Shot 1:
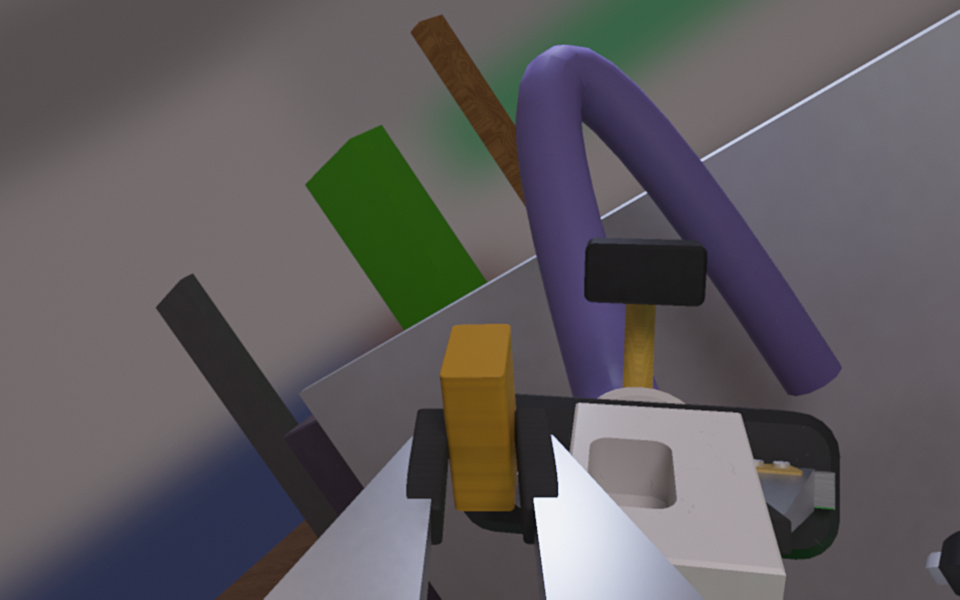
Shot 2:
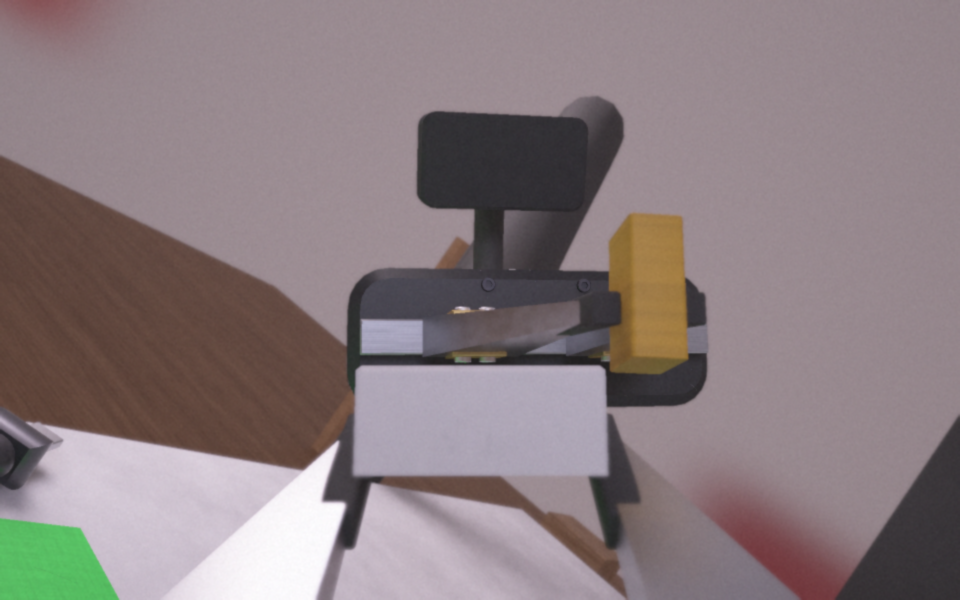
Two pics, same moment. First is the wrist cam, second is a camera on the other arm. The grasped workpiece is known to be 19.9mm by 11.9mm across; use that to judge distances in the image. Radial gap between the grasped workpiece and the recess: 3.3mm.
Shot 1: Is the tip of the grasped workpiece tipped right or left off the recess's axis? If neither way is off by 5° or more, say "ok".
ok
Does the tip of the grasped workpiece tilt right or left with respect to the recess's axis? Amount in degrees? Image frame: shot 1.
right, 2°
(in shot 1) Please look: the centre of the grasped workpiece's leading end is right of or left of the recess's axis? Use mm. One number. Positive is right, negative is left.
-30
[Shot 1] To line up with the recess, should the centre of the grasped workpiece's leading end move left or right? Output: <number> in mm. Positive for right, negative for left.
30
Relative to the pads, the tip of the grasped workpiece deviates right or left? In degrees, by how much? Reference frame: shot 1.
right, 4°
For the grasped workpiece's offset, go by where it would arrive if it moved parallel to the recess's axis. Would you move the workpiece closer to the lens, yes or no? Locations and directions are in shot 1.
No
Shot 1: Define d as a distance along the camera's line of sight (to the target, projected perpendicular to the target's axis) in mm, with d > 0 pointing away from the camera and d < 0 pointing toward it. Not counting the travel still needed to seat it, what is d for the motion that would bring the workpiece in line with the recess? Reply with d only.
9
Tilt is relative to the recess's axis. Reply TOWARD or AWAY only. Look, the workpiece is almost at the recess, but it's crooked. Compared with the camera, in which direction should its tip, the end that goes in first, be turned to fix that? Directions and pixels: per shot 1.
TOWARD
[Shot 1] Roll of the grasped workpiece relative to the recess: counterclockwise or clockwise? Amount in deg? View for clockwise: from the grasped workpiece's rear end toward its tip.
counterclockwise, 4°
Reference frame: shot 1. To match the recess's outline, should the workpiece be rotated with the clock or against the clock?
with
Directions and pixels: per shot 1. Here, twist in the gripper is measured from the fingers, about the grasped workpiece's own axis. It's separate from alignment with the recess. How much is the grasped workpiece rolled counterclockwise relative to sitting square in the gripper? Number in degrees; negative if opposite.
-5
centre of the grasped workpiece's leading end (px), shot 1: [488, 478]
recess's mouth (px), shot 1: [630, 470]
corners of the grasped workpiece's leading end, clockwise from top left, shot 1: [465, 449], [519, 449], [514, 511], [454, 511]
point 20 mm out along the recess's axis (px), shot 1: [634, 387]
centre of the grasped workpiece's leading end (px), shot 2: [647, 365]
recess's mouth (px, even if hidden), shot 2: [513, 375]
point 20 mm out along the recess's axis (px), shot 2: [512, 277]
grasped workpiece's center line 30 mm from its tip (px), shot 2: [643, 234]
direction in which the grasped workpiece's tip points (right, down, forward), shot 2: [-0.03, 0.96, -0.27]
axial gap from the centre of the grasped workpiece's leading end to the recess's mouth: 3 mm
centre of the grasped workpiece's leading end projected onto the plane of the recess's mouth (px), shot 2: [647, 378]
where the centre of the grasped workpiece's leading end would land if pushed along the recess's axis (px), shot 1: [488, 489]
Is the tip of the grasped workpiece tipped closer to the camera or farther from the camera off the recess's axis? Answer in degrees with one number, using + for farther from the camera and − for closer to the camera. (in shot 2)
-6
